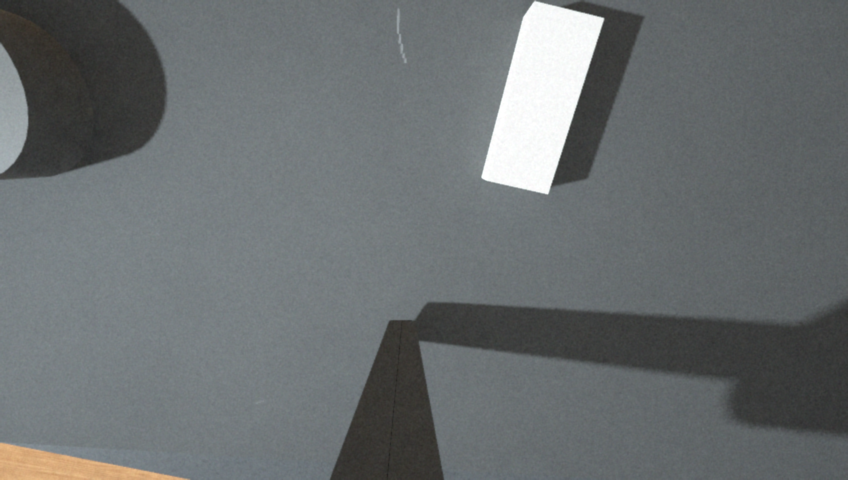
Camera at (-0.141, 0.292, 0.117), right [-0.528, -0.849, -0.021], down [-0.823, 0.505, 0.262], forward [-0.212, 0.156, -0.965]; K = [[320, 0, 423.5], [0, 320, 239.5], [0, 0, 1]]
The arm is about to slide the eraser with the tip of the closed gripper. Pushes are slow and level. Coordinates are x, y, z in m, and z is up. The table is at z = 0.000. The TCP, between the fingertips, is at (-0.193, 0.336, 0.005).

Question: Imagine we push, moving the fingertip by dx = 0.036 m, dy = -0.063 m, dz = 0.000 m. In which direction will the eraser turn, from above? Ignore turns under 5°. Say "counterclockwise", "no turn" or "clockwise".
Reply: no turn

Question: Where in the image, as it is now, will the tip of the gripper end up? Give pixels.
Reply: (499, 164)

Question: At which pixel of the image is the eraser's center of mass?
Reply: (535, 107)

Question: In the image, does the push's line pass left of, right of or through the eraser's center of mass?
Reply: Through it
